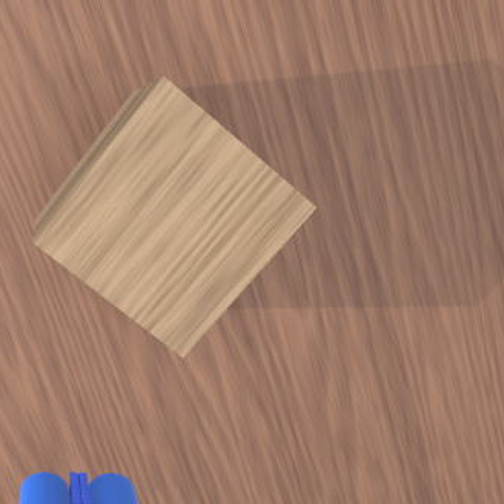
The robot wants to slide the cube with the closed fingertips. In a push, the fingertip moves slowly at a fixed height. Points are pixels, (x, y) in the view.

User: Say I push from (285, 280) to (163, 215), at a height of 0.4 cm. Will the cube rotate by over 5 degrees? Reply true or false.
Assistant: false
